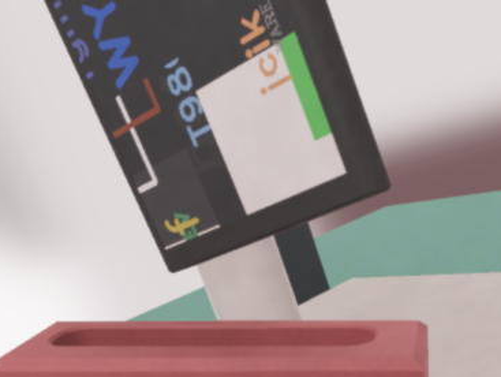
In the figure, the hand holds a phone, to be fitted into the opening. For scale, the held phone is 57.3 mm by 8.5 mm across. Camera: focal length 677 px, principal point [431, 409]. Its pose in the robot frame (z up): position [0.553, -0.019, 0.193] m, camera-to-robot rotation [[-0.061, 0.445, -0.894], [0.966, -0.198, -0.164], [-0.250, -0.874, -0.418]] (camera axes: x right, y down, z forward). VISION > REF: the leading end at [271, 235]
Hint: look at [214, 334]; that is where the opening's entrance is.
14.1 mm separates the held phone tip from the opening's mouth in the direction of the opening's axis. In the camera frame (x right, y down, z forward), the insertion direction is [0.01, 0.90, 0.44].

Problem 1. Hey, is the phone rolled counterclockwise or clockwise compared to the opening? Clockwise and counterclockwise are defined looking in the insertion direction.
clockwise
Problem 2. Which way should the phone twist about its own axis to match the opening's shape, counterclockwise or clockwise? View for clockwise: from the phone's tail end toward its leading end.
counterclockwise
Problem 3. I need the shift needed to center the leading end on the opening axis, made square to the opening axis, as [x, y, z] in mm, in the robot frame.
[18.5, -7.0, 1.7]
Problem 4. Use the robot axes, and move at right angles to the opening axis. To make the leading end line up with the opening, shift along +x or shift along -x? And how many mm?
+x, 19 mm
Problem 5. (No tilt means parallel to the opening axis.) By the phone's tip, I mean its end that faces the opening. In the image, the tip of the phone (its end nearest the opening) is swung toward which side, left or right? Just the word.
right
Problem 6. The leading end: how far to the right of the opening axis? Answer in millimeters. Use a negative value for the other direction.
13
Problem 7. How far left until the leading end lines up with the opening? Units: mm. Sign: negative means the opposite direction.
13
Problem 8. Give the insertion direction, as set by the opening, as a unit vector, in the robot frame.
[0.00, -0.24, -0.97]
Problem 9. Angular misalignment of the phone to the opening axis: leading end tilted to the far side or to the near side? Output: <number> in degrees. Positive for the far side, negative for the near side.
-14
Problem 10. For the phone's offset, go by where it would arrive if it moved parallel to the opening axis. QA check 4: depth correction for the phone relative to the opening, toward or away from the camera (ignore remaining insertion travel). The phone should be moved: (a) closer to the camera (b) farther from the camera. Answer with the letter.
a
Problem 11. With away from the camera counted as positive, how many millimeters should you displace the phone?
-15 mm
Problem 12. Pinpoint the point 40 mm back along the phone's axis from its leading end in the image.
[183, 21]
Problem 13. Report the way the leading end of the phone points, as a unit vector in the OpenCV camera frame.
[0.33, 0.90, 0.28]
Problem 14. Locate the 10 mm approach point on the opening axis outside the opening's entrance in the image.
[205, 281]
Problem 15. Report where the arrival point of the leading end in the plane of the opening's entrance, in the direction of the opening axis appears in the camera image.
[279, 304]
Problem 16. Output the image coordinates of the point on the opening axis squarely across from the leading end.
[202, 258]
